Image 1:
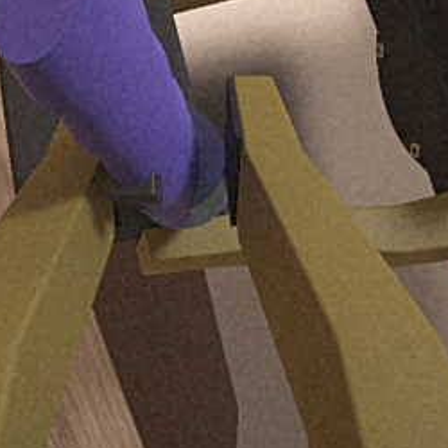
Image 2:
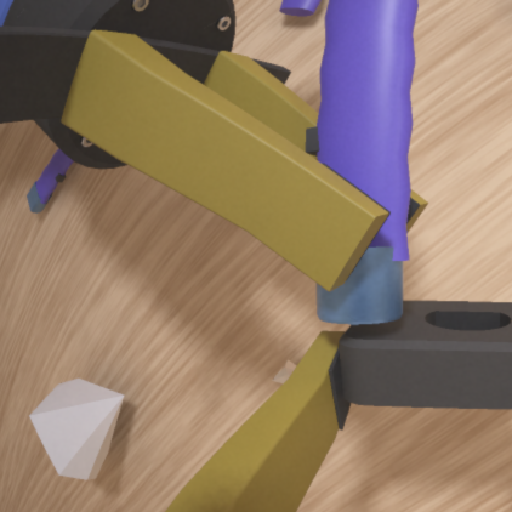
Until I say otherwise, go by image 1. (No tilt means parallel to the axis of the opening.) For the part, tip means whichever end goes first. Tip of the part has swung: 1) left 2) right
2
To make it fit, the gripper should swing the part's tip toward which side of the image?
Left
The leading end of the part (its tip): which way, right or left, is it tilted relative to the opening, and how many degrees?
Right, 6°
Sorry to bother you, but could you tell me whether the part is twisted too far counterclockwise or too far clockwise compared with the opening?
Clockwise
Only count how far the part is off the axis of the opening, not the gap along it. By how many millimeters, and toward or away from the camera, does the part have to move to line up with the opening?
27 mm away from the camera.
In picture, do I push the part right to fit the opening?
No
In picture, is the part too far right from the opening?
Yes
